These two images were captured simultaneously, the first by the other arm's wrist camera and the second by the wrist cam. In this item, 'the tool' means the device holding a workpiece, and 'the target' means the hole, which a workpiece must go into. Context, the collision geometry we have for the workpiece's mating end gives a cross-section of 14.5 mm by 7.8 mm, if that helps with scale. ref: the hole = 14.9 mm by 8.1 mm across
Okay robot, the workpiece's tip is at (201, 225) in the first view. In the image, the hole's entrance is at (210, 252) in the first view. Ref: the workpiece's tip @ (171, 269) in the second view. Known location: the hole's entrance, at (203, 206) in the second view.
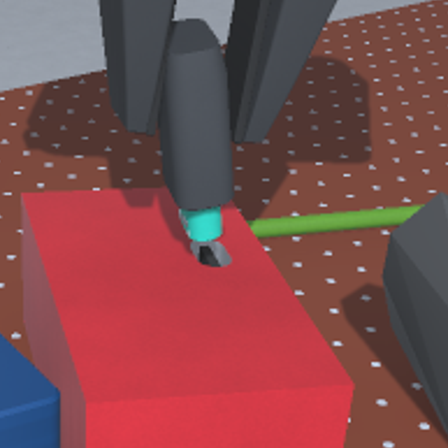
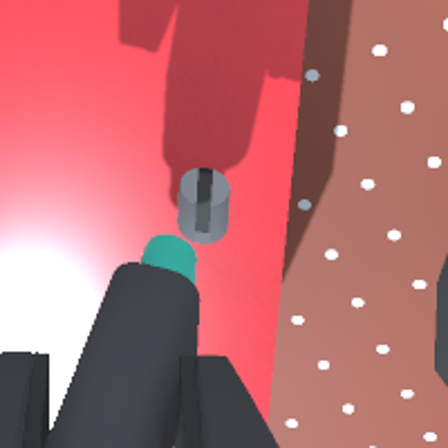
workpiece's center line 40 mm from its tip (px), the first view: (187, 50)
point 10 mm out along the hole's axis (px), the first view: (214, 212)
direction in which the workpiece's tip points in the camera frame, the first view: [0.12, 0.74, 0.66]
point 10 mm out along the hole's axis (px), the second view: (200, 250)
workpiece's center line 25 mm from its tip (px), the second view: (125, 410)
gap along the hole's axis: 9 mm
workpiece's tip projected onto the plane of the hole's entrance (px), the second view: (175, 229)
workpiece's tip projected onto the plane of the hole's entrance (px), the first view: (198, 263)
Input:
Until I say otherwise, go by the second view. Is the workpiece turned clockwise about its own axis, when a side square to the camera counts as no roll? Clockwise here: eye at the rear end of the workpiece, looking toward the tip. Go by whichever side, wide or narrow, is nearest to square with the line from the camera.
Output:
no
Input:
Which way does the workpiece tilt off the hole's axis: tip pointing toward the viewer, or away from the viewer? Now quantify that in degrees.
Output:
toward, 4 degrees
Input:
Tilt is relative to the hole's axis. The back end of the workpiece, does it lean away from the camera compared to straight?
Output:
Yes
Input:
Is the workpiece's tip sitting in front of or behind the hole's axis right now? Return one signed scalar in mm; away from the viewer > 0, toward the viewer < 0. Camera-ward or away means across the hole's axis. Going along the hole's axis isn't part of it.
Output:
5
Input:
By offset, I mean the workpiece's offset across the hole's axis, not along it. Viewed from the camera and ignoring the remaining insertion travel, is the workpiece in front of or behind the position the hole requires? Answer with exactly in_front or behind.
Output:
behind
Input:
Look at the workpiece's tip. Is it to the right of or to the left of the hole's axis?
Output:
left
